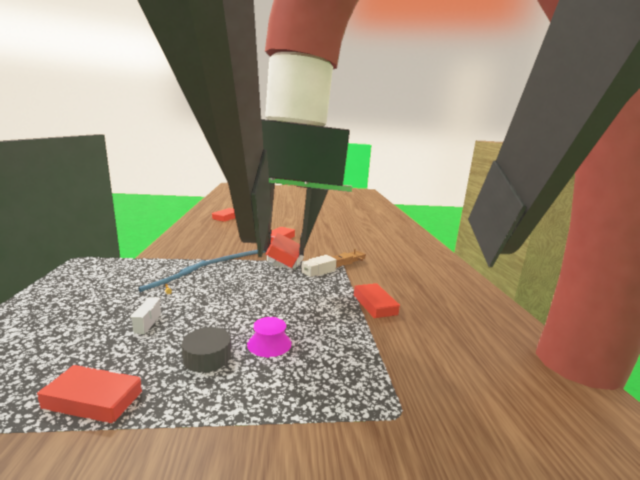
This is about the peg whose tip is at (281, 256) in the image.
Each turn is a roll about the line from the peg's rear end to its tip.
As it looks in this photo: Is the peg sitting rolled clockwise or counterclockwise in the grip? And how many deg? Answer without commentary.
22 degrees clockwise
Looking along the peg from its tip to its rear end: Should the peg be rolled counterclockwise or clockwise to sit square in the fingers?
counterclockwise
